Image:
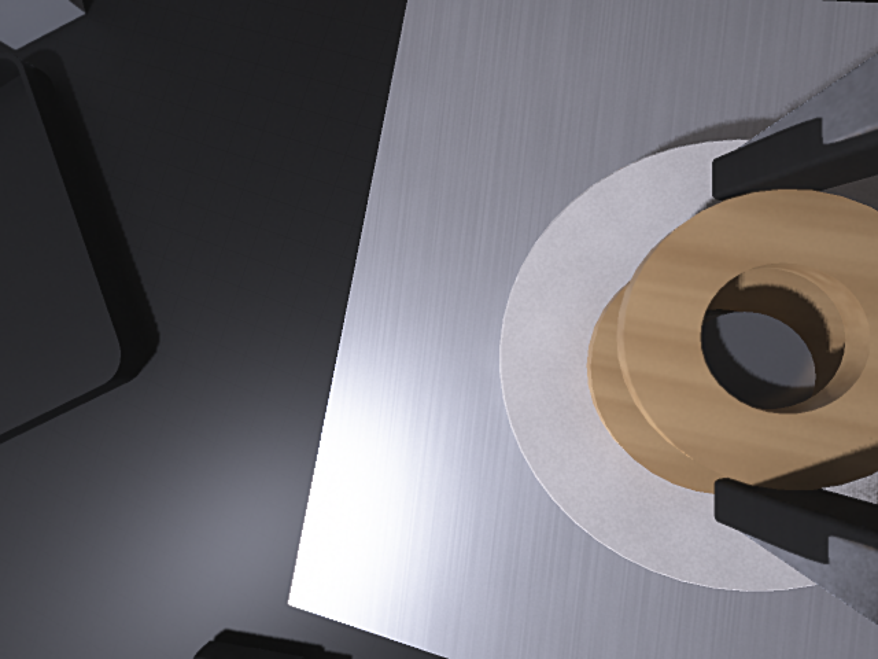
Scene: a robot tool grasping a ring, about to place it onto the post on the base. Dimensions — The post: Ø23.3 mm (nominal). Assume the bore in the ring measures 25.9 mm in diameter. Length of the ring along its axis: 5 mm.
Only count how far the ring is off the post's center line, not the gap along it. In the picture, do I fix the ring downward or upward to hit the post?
Fix it downward in the picture.
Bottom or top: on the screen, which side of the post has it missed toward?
top
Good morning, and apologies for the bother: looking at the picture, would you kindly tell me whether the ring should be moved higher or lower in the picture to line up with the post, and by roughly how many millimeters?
Lower, by 6.8 mm
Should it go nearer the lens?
Yes
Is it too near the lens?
No
